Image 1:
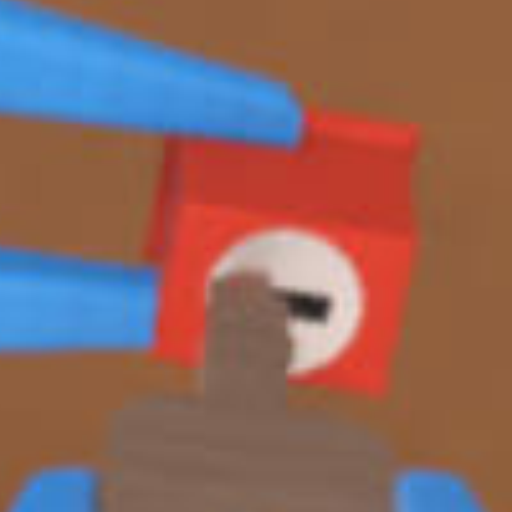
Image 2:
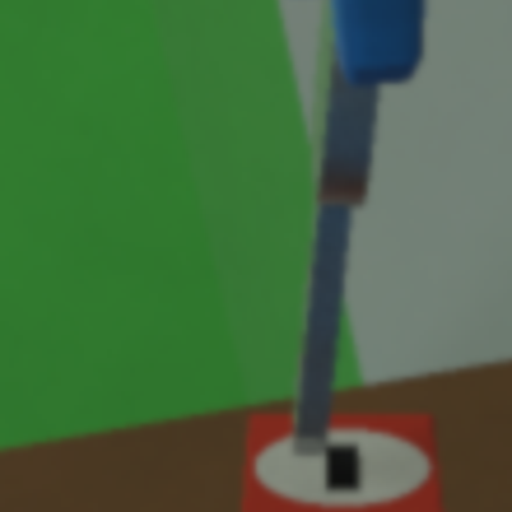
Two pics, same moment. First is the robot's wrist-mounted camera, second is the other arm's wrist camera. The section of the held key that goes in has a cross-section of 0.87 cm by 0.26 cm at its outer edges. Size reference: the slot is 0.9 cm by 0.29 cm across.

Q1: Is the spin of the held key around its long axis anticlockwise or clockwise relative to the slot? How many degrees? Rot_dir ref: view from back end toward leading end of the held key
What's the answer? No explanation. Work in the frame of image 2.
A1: anticlockwise, 1°

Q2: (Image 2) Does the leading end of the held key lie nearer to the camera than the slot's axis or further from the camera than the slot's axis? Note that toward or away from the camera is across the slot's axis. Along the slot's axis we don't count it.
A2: nearer

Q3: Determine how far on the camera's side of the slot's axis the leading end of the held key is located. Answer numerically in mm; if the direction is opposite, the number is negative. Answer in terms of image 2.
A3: 3

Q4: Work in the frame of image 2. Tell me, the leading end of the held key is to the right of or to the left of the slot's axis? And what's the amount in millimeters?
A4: left, 3 mm

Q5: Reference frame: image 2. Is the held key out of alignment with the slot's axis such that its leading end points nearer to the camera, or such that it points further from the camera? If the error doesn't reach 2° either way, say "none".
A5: none

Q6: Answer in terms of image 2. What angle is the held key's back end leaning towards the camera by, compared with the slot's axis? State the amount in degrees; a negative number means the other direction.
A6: 0

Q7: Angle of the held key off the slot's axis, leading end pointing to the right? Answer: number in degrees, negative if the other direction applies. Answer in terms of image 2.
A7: -6

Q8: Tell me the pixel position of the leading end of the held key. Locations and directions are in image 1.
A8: (255, 282)

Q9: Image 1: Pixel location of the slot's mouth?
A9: (283, 302)

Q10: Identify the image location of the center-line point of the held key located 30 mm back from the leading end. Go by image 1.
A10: (249, 464)

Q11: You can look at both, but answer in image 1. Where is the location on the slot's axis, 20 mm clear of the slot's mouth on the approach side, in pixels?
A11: (285, 399)

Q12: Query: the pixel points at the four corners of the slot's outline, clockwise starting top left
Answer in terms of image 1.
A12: (238, 280), (333, 296), (327, 324), (232, 308)

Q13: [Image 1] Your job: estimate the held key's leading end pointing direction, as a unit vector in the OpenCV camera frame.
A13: [0.03, -0.47, 0.88]

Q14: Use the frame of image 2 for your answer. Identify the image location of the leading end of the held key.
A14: (307, 449)

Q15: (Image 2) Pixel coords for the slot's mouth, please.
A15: (342, 466)

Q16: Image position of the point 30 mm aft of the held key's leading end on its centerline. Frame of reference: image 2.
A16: (343, 97)

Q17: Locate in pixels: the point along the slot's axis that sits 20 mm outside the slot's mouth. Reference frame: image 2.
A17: (343, 242)

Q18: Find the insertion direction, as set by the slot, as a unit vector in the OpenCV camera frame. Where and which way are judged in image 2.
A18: [0.00, 0.92, 0.40]

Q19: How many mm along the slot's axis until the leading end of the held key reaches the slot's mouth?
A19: 3 mm

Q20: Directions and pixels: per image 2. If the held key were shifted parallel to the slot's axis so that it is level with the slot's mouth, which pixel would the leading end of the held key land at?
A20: (307, 483)

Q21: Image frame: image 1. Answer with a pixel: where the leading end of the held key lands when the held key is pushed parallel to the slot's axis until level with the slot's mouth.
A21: (255, 268)

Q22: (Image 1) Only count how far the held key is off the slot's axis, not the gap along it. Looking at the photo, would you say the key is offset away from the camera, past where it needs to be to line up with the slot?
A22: No

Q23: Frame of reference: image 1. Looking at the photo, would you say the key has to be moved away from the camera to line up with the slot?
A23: Yes
